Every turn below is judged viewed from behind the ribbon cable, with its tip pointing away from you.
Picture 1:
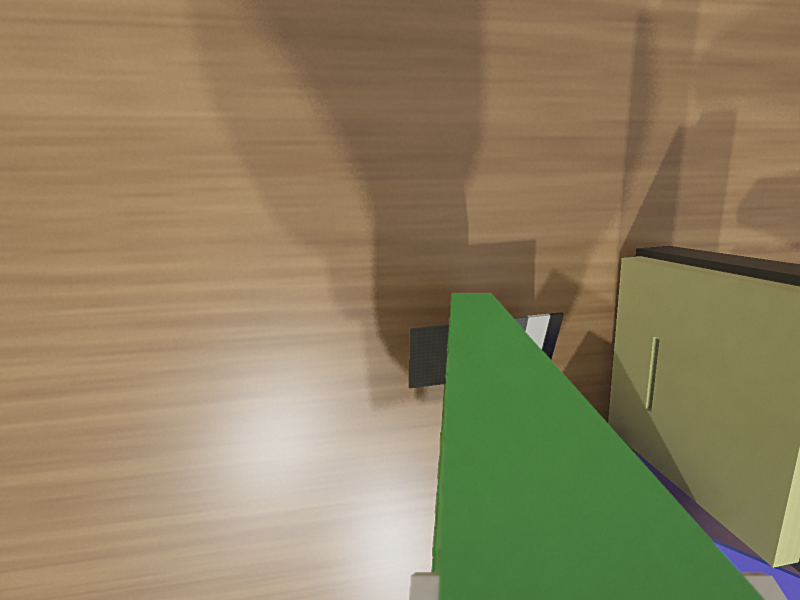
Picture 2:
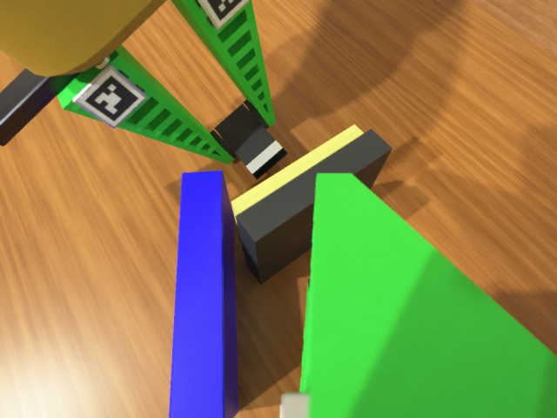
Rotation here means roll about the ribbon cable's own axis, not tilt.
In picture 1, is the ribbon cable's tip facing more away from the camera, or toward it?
Away
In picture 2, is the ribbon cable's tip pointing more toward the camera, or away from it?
Toward
